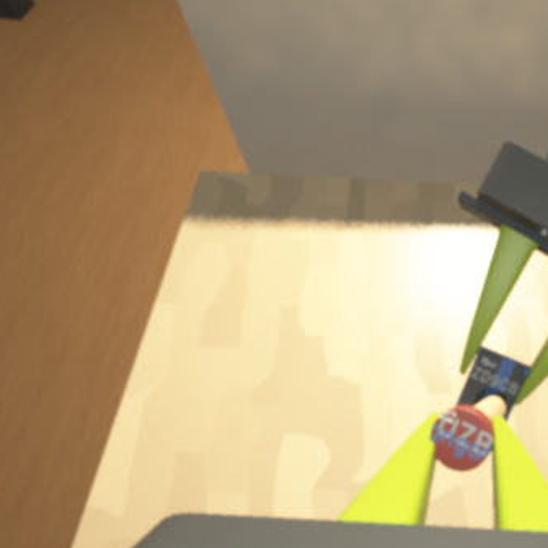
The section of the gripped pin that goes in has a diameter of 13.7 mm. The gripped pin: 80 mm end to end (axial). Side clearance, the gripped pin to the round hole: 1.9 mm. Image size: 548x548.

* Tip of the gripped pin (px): (493, 409)
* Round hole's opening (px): (490, 403)
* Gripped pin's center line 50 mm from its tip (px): (475, 425)
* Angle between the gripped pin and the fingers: 21°
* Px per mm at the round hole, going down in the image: 1.8

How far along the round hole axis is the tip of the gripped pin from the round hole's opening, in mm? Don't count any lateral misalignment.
Unclear from nearly end-on: probably 0 to 15 mm. A look from the side would settle it.
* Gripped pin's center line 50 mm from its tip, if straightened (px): (498, 427)
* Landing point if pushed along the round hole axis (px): (492, 407)

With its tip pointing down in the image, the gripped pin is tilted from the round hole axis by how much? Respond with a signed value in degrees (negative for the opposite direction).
+1

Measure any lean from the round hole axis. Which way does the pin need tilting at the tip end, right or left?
Left

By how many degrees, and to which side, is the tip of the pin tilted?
11° to the right

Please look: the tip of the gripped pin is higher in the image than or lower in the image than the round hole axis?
Lower

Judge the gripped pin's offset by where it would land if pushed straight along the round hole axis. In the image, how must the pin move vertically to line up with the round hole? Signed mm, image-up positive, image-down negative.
+2 mm
